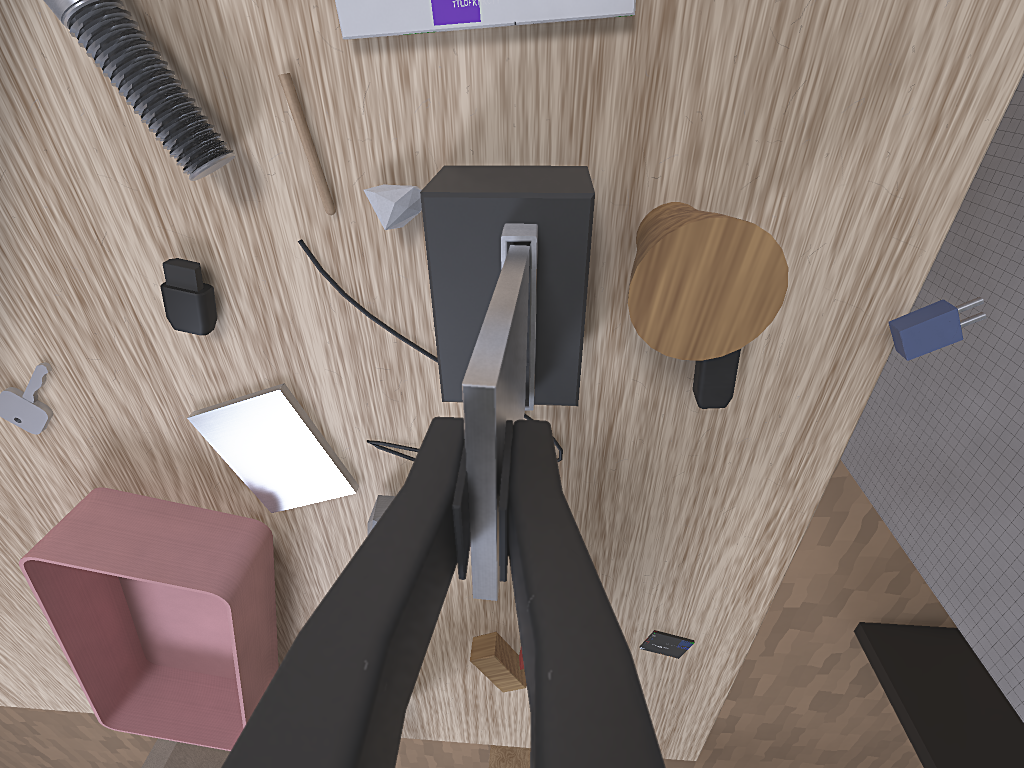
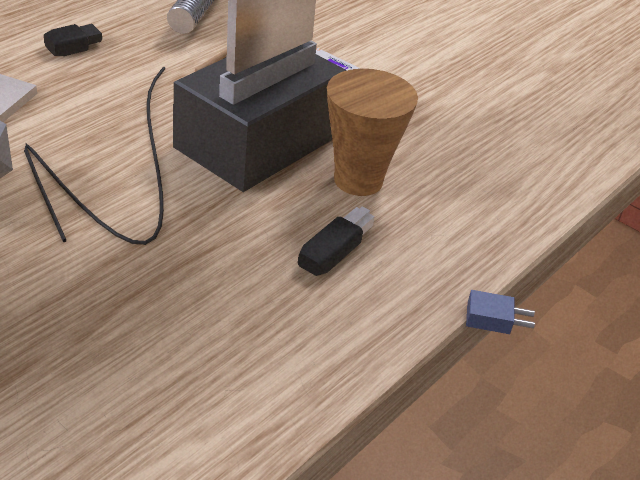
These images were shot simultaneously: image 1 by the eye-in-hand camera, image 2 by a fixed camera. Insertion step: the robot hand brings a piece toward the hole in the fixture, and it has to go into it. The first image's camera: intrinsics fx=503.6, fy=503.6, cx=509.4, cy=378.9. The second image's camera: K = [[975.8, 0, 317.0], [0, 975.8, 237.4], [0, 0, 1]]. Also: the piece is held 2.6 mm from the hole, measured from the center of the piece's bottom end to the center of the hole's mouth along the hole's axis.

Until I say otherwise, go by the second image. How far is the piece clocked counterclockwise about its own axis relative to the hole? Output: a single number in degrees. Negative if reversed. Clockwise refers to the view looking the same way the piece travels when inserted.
-1
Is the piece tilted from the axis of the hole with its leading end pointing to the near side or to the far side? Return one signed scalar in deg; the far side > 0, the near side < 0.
-2
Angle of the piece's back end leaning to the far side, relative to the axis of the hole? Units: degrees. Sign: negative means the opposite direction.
2
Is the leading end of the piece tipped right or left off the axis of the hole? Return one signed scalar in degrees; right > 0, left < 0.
1
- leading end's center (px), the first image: [518, 335]
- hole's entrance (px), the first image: [518, 332]
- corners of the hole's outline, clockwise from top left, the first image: [506, 241], [530, 242], [528, 406], [509, 405]
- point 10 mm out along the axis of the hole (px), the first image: [517, 346]
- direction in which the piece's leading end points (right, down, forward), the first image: [0.11, -0.53, 0.84]
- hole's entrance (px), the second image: [270, 59]
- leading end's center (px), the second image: [270, 54]
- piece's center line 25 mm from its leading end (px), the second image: [273, 12]
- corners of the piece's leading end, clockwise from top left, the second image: [226, 70], [304, 36], [312, 40], [234, 74]
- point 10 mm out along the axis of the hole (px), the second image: [271, 42]
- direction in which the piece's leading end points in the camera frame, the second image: [-0.08, 0.78, 0.62]
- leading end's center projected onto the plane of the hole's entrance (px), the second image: [270, 58]
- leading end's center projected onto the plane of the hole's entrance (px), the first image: [518, 331]
